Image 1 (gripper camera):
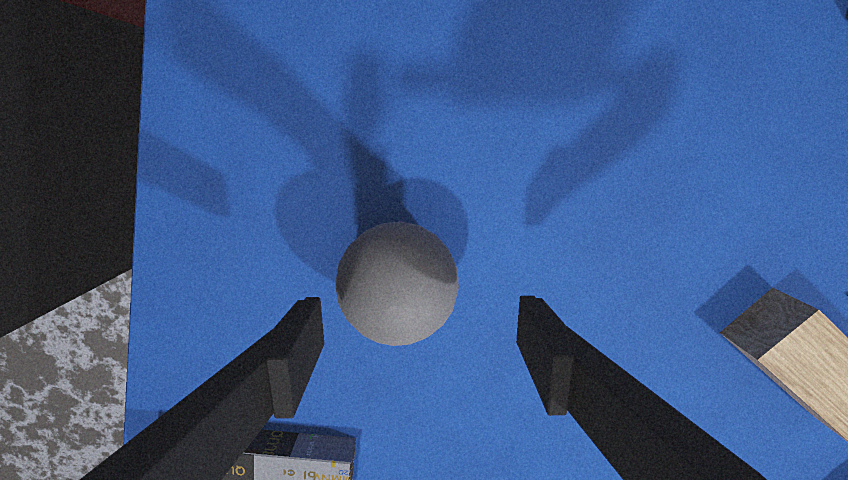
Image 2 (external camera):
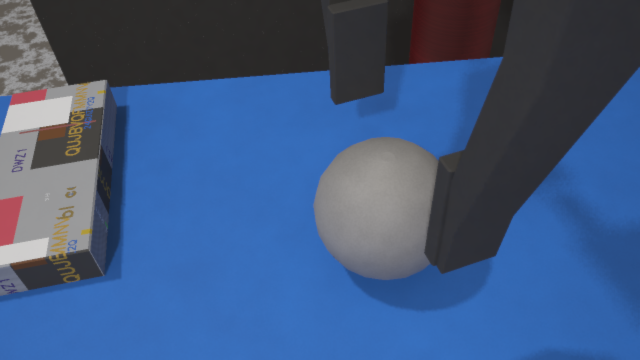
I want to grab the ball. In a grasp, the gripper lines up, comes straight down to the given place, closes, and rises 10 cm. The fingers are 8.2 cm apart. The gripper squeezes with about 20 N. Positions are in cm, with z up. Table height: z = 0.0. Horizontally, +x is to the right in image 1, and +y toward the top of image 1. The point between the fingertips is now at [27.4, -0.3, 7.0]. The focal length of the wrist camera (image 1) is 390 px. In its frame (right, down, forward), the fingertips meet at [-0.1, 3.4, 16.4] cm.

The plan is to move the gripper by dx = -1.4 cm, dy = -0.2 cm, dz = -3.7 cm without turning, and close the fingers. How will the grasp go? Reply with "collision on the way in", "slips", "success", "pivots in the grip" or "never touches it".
success
